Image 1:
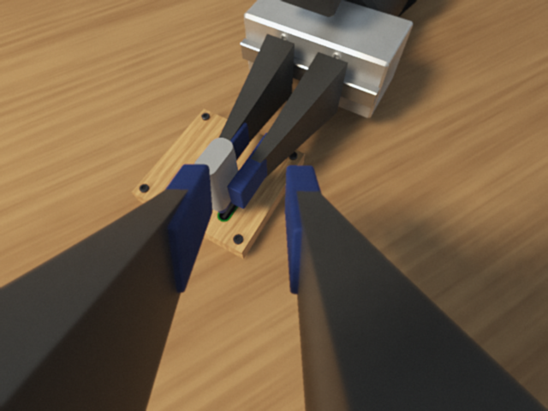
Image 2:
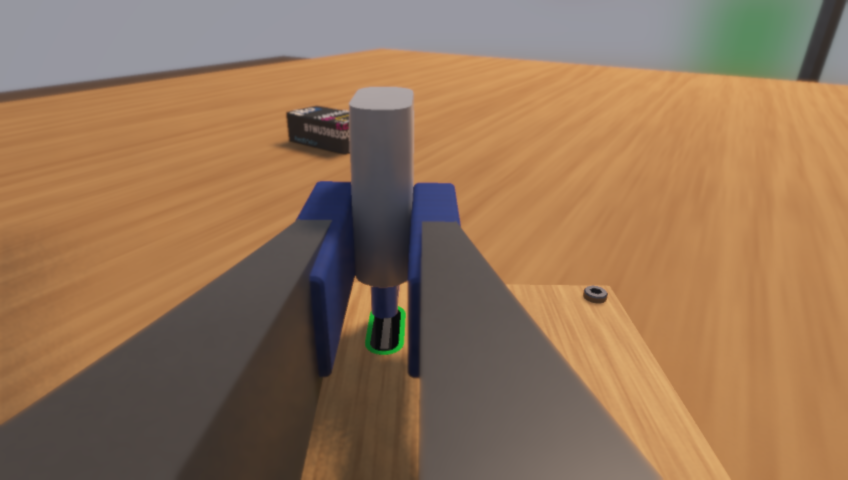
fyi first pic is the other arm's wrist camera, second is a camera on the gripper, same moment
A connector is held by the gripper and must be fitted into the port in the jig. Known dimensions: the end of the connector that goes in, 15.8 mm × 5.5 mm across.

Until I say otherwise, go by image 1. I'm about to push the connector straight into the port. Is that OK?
Yes. It's lined up and straight, so slide it straight in.
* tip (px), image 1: (227, 201)
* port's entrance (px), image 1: (229, 208)
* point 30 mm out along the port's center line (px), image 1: (221, 181)
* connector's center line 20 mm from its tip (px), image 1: (221, 182)
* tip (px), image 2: (386, 298)
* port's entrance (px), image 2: (386, 327)
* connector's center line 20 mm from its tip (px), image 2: (384, 213)
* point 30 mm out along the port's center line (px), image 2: (383, 203)
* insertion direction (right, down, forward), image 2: [-0.01, 0.90, 0.44]
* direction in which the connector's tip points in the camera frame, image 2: [-0.02, 0.90, 0.44]
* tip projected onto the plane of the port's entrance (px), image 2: (386, 327)
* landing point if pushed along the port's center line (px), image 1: (229, 208)
